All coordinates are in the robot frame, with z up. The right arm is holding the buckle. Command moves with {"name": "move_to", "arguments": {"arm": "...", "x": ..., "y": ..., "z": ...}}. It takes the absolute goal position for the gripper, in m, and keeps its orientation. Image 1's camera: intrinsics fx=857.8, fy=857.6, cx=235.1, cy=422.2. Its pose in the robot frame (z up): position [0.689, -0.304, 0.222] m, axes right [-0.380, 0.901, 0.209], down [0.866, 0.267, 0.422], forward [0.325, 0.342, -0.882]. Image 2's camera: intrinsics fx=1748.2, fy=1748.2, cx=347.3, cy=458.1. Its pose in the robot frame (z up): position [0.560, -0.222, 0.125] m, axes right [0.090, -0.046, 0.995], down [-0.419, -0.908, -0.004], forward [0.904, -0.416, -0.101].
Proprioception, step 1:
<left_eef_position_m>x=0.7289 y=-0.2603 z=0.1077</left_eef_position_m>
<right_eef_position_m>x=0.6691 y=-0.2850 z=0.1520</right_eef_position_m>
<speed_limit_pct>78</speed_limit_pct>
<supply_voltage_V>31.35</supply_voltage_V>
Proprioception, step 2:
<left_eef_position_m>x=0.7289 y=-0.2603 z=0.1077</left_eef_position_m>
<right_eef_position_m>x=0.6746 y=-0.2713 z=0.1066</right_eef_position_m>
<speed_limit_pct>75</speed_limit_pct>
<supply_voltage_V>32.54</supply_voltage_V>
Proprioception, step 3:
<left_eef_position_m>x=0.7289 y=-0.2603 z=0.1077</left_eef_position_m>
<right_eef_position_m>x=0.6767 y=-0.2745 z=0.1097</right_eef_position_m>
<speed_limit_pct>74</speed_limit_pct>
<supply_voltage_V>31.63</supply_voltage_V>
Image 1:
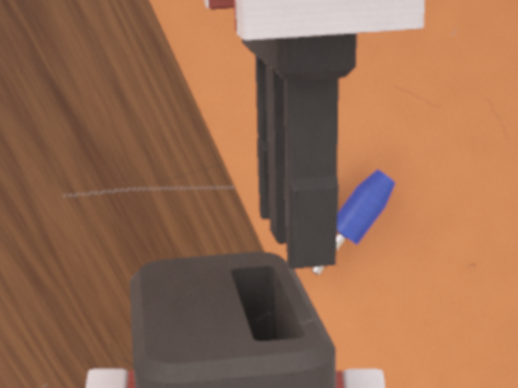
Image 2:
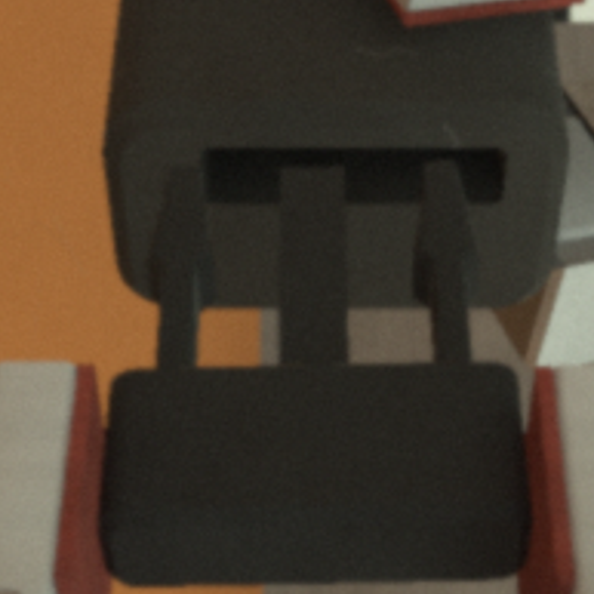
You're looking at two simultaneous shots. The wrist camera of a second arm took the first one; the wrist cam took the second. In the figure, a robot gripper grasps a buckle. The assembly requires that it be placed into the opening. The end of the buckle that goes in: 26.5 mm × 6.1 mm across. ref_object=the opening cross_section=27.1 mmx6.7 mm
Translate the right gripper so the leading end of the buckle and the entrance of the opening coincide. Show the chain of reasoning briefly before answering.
Now at x=0.6767 y=-0.2745 z=0.1097
Move by x=0.0091 y=-0.0014 z=0.0025
x: 0.6767 + 0.0091 = 0.6858
y: -0.2745 - 0.0014 = -0.2759
z: 0.1097 + 0.0025 = 0.1122
Answer: {"name": "move_to", "arguments": {"arm": "right", "x": 0.6858, "y": -0.2759, "z": 0.1122}}

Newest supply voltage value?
31.63 V
